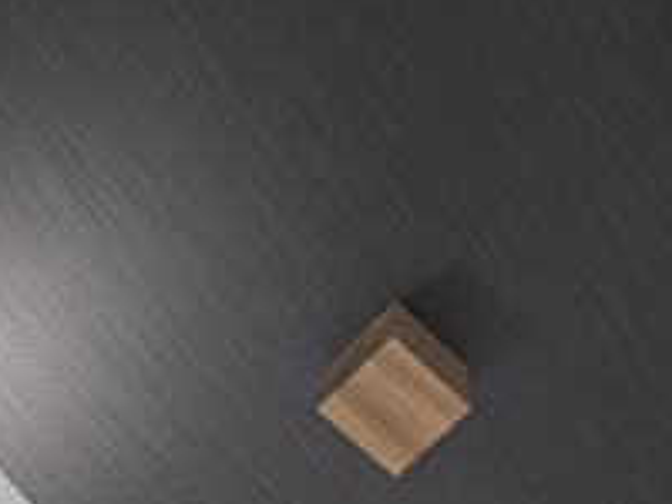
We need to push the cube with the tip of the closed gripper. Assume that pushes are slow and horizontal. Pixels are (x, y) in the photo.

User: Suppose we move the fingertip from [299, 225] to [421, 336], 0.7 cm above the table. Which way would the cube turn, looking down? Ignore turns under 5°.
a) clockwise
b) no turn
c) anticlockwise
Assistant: a
